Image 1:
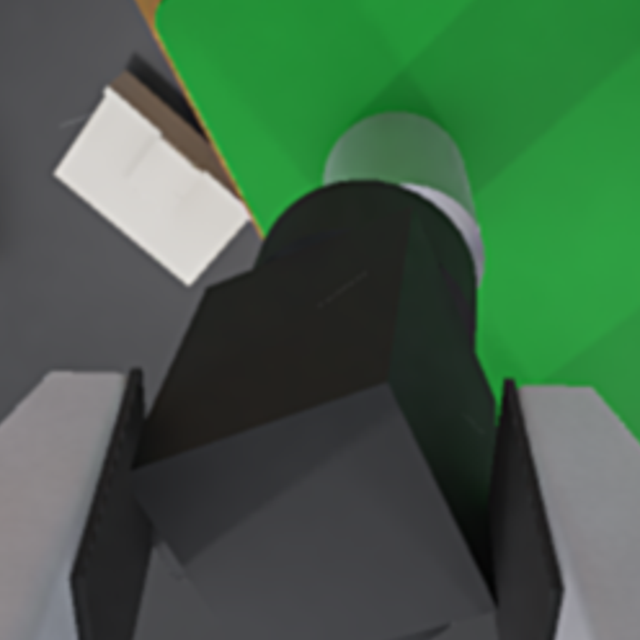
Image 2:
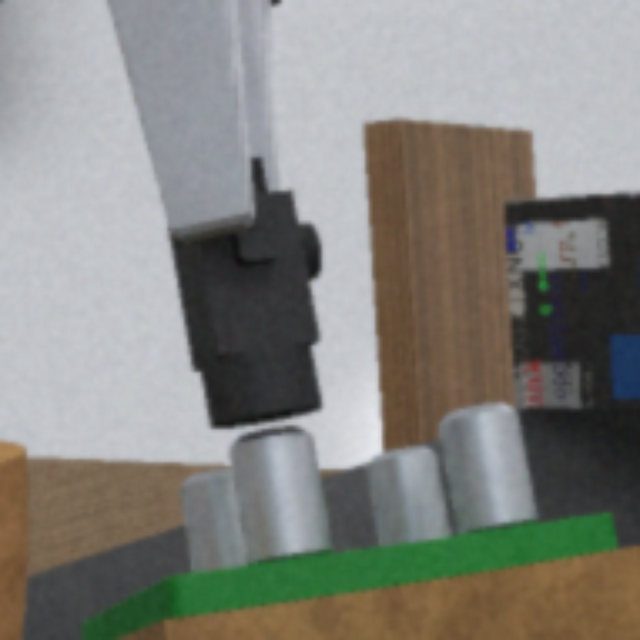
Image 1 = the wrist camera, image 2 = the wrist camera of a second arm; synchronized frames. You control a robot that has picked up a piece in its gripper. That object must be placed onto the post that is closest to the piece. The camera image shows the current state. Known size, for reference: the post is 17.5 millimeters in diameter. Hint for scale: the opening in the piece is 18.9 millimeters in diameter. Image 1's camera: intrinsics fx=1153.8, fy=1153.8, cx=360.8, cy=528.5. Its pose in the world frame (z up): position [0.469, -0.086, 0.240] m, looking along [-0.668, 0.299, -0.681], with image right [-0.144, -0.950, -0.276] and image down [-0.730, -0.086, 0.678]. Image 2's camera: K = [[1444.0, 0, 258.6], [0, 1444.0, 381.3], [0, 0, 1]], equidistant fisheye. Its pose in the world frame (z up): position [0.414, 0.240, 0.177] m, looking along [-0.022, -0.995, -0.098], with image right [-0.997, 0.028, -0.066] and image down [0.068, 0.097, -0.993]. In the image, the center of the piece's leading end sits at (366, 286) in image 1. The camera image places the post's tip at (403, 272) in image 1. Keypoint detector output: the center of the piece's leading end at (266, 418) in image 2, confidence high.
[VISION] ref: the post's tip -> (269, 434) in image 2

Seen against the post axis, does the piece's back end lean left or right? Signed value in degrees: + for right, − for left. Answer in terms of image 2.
-0.9

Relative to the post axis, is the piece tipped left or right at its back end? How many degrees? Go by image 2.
Left, 0.9 degrees

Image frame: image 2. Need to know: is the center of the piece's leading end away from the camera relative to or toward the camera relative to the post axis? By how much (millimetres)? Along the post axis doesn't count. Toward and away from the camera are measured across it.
Toward, 4.0 mm

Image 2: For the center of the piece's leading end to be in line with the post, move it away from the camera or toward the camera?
Away

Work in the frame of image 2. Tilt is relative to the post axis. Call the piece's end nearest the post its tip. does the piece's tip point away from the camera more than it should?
yes

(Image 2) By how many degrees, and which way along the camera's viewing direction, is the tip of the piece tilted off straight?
5.9° away from the camera

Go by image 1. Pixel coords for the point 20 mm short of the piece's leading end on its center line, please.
(346, 382)

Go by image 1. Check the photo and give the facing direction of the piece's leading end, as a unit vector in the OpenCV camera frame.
[0.09, -0.60, 0.80]

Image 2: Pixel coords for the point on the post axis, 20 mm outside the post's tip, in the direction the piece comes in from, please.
(253, 339)

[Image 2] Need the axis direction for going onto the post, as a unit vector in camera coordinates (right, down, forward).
[0.16, 0.97, -0.21]

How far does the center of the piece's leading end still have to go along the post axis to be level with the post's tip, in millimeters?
2.5 mm

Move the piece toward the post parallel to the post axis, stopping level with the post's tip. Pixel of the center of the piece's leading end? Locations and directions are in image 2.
(268, 430)

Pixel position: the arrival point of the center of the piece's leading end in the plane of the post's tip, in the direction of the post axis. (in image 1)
(365, 276)

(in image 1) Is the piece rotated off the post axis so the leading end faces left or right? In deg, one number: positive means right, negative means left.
6.0
